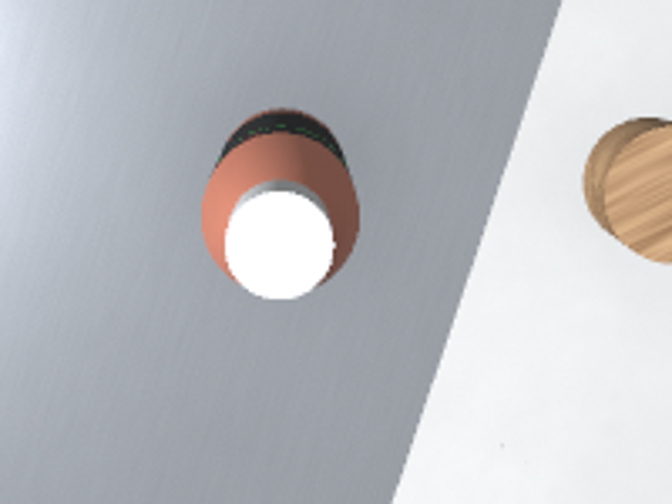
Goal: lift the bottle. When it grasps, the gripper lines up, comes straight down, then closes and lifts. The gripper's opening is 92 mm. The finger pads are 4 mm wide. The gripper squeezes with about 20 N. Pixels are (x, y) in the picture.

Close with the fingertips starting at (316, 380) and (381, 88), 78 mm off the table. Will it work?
No
